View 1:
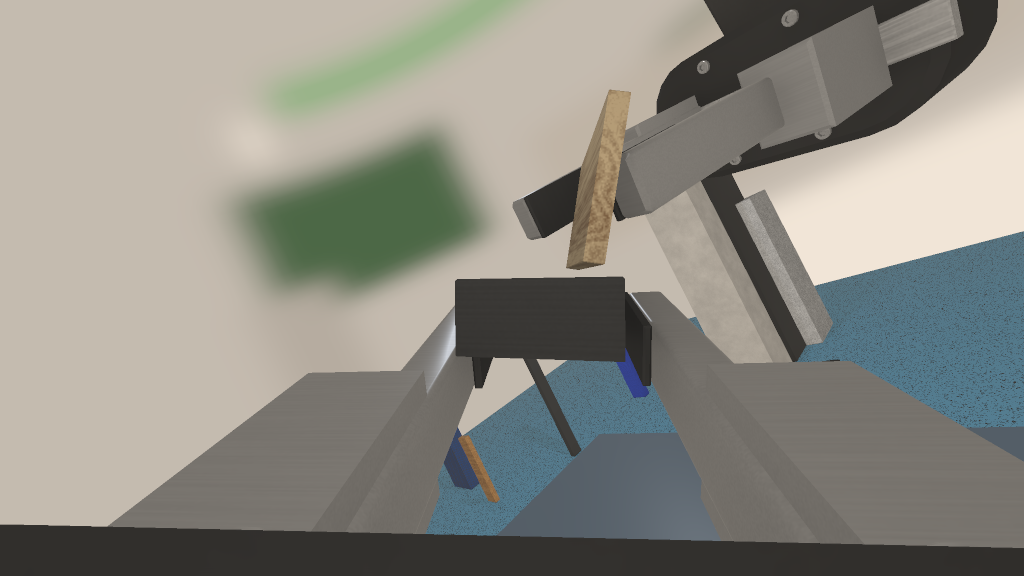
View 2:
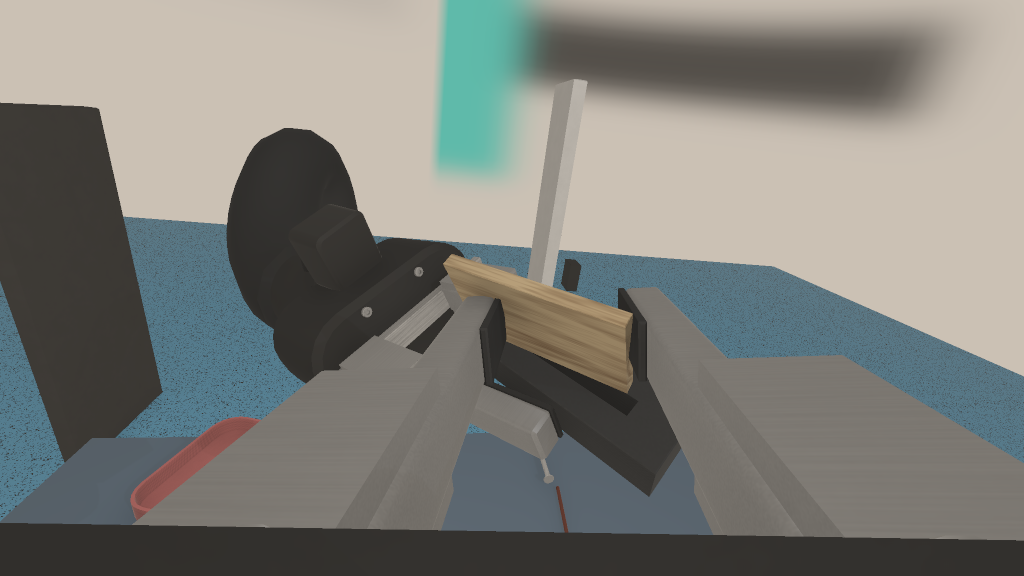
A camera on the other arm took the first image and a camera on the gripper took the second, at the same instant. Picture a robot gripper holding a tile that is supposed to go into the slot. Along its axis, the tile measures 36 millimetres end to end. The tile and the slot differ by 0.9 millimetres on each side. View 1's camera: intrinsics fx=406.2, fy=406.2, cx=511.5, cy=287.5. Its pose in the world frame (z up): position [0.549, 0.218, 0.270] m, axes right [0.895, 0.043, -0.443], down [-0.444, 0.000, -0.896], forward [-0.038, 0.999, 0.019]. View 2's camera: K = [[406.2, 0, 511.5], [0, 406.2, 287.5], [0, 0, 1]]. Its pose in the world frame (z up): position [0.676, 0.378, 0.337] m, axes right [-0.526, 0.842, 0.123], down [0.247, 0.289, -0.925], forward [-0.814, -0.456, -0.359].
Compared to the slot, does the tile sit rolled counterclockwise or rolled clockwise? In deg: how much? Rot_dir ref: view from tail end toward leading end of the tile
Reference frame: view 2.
Counterclockwise, 10°
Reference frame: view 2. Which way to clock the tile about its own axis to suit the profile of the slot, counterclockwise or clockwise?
Clockwise
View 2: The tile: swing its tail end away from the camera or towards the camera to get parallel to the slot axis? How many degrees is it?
Away, 7°
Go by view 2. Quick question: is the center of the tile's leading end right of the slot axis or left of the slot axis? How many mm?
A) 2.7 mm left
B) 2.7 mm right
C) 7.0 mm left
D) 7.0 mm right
A
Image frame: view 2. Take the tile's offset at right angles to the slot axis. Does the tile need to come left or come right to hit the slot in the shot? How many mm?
Right, 2.7 mm
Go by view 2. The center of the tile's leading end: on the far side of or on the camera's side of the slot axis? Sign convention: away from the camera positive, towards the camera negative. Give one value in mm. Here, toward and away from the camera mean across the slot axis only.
-0.1
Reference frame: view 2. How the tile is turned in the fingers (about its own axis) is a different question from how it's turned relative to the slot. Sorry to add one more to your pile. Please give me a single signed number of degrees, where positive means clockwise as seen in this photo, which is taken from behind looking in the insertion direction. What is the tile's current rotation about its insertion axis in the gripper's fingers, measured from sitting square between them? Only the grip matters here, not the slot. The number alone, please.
30
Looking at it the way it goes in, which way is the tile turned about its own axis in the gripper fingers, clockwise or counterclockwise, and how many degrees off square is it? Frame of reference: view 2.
30° clockwise
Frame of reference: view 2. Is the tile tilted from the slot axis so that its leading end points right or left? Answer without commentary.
Right
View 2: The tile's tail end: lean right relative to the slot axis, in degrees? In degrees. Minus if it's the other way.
-6
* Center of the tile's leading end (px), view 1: (580, 266)
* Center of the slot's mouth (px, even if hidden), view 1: (574, 280)
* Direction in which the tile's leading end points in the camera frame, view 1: [-0.14, 0.99, 0.03]
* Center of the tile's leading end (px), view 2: (547, 352)
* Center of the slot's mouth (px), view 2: (555, 358)
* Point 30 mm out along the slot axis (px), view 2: (551, 296)
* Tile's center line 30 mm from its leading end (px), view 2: (530, 298)
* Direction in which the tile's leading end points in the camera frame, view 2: [0.22, 0.63, 0.75]
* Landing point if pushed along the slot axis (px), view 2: (547, 359)
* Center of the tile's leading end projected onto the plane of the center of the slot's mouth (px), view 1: (580, 280)
